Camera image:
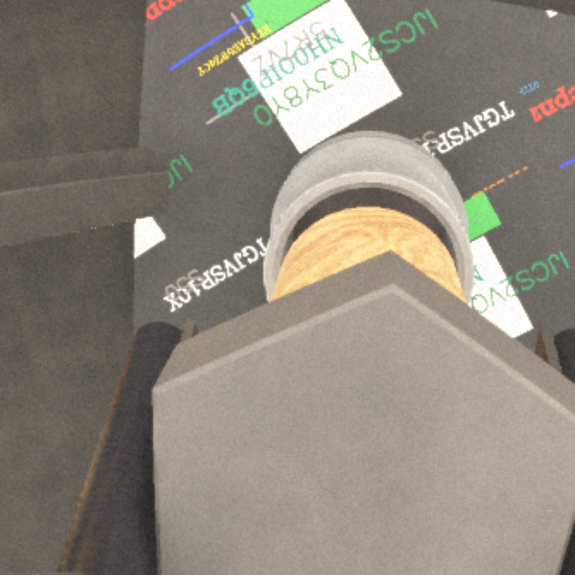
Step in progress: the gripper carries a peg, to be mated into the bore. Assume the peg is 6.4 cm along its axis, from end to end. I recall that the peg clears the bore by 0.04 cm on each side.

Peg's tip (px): (368, 296)
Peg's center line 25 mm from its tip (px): (367, 355)
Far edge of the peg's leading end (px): (367, 379)
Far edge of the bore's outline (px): (368, 358)
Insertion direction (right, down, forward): [0.03, -0.49, 0.87]
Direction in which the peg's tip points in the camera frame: [0.03, -0.50, 0.86]
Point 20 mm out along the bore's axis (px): (368, 315)
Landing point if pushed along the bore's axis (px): (368, 282)
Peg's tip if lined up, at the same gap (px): (368, 289)
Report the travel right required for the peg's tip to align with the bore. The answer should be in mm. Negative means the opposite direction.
0
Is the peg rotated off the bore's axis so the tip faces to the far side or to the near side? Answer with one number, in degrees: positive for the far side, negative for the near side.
-0.4
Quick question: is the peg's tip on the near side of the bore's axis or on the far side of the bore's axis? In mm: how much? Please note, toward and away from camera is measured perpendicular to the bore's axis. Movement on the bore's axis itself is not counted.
1 mm to the far side
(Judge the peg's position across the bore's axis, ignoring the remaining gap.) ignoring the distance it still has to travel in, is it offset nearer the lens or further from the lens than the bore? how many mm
further from the lens, 1 mm
